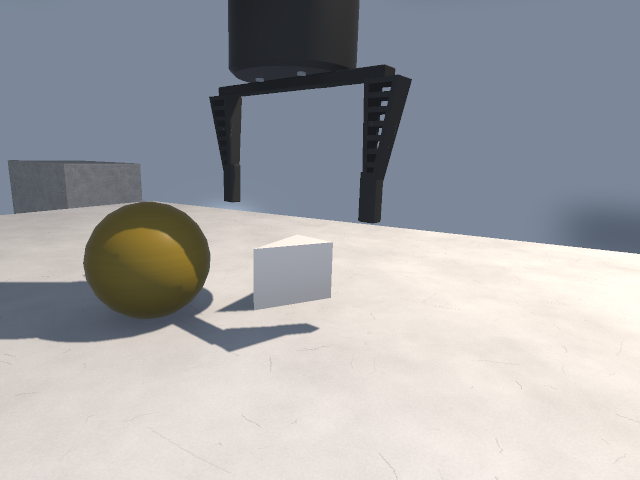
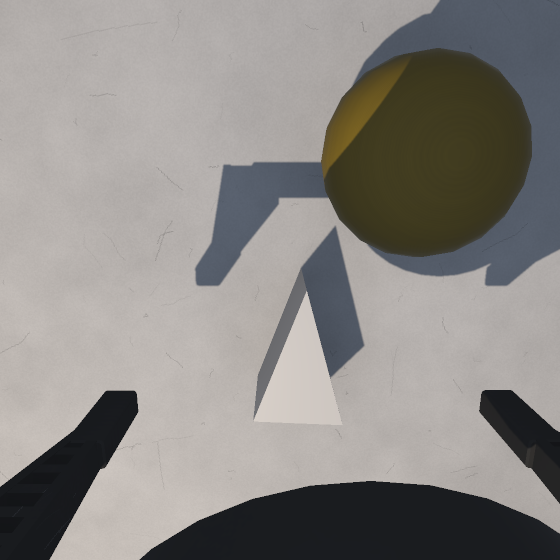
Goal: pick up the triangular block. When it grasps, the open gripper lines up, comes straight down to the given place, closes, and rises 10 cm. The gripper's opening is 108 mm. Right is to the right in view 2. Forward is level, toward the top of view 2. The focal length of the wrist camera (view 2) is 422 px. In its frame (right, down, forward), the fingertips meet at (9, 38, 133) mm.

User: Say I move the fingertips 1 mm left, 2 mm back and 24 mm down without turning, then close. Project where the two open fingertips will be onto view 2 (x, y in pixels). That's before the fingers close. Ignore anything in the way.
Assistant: (155, 372) and (444, 371)

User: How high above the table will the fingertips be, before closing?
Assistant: 34 mm

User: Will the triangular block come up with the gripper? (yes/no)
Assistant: yes

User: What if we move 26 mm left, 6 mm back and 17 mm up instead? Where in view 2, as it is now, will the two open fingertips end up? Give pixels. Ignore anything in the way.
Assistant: (27, 452) and (413, 451)

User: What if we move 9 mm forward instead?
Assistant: (135, 375) and (482, 375)

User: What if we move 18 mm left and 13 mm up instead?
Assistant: (59, 425) and (436, 424)

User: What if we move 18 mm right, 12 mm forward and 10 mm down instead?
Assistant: (200, 352) and (524, 352)

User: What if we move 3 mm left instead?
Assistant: (129, 401) and (470, 401)

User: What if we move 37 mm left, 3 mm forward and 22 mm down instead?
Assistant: (54, 362) and (351, 362)
